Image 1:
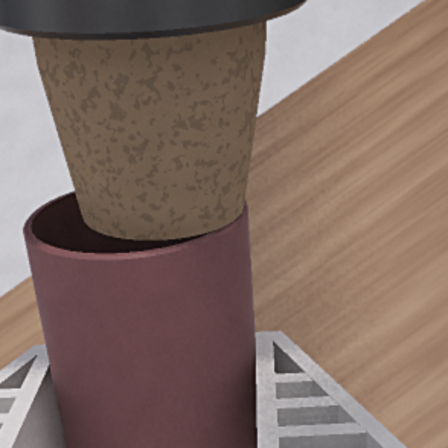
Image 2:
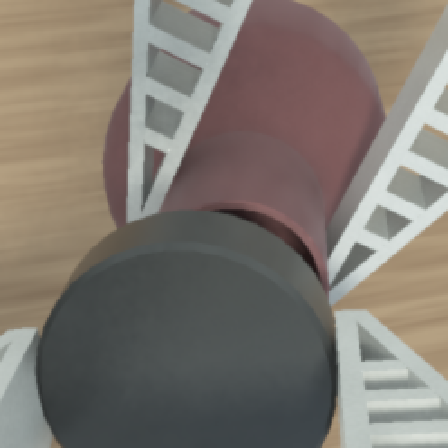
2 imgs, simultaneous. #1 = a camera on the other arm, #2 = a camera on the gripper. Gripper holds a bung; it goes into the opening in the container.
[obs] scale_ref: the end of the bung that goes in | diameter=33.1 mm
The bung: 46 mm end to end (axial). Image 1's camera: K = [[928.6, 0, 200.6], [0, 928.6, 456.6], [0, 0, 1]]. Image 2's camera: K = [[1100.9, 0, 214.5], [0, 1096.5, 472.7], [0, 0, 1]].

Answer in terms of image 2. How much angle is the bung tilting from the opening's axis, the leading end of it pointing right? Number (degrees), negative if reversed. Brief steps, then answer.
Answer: Leading end at (212, 281)
30 mm back along its center line: (195, 346)
If it were straight, that would be at (200, 351)
The difference has a component of 5.3 px left
At about 6.08 px/mm, that's 5.3 / 6.08 = 0.9 mm
Its rear end leans asin(0.9 / 30) = 2° that way, so its leading end points right
Answer: 2
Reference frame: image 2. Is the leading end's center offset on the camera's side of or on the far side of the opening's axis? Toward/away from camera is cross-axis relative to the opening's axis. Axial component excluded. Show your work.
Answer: Image 2: leading end at (212, 281), opening at (232, 294)
Image 1: leading end at (163, 208), opening at (134, 212)
Let g be the gap along the axis, d the offset away from image 2's camera, and s the offset to the right in image 2
s ≈ -4.3 mm
In image 2 it looks -1.9 mm out along the axis: 0.39 g + 0.92 d + 0.02 s = -1.9
In image 1 it looks 0.1 mm out along the axis: 0.94 g + 0.33 d - 0.05 s = 0.1
Solving: g = 0.7 mm, d = -2.3 mm
Answer: camera's side
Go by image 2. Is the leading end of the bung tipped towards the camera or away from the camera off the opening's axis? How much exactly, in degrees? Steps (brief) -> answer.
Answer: If it were straight, the bung would be seen about 23° from end-on
It's seen about 21° from end-on
Its rear end leans 23 - 21 = 2° towards the camera, so its leading end points away from the camera
Answer: away, 2°
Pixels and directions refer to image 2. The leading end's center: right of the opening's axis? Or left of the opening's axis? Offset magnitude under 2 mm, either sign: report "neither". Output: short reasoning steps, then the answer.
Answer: Leading end at (212, 281), opening at (232, 294)
Gap along the axis ≈ 0.6 mm
Pushed straight in, it lands at (212, 279)
Its miss has a component of 22.5 px left
Scale that way ≈ 5.3 px/mm
Offset = 22.5 / 5.3 = 4.2 mm
Answer: left
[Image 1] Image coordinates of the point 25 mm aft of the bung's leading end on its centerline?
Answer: (150, 40)
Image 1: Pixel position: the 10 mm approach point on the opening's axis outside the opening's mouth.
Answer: (126, 150)
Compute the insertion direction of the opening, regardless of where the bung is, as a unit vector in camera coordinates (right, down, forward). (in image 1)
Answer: [0.08, 0.82, 0.56]
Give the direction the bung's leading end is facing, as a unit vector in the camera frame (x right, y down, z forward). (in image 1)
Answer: [0.05, 0.81, 0.58]
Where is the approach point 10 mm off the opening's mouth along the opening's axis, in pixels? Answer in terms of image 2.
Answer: (230, 315)
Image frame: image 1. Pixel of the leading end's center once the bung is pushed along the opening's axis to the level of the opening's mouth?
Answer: (163, 212)
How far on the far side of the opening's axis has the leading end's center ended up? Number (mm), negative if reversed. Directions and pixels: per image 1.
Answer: -1.5
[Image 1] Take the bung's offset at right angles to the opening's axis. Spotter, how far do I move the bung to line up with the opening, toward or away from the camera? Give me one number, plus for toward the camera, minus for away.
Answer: -1.5 mm
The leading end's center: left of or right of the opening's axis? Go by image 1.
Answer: right
